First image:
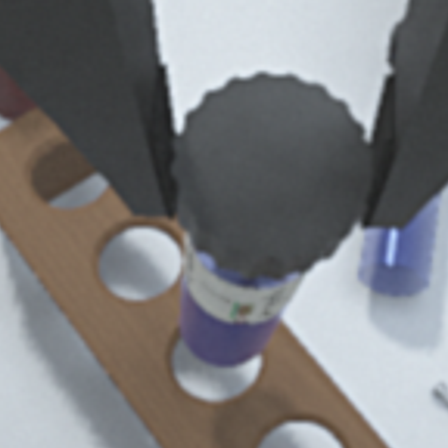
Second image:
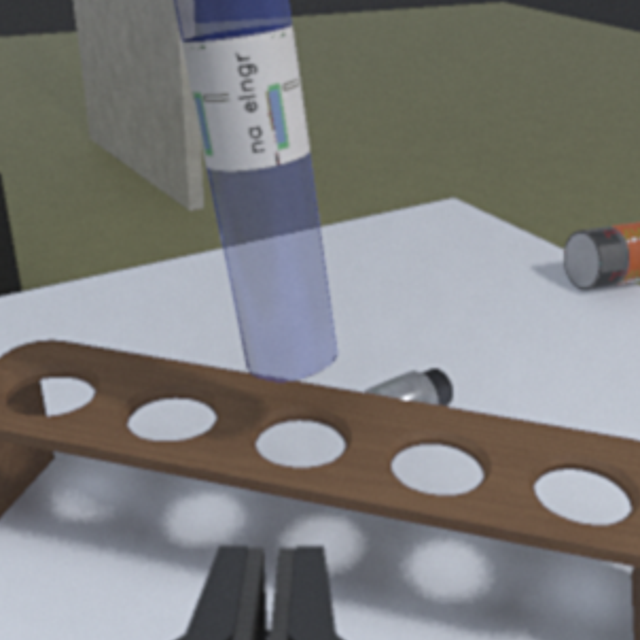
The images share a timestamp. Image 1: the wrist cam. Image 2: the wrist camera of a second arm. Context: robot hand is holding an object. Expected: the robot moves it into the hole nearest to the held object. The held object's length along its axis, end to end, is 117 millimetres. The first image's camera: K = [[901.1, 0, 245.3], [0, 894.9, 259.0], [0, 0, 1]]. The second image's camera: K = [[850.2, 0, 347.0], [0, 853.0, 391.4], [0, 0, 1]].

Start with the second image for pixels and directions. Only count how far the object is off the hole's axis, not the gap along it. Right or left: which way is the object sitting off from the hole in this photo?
left

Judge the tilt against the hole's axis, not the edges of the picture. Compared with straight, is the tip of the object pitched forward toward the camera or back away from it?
The tip is pitched forward toward the camera.

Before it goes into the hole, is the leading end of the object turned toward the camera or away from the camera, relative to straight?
toward

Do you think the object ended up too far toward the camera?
Yes

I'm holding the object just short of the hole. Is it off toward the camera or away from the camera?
It's off toward the camera.

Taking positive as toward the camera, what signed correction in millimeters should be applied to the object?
-2.1 mm

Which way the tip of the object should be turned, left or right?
It should be turned to the left.

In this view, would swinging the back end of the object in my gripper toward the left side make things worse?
Yes

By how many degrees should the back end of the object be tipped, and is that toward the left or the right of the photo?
9°, toward the right.
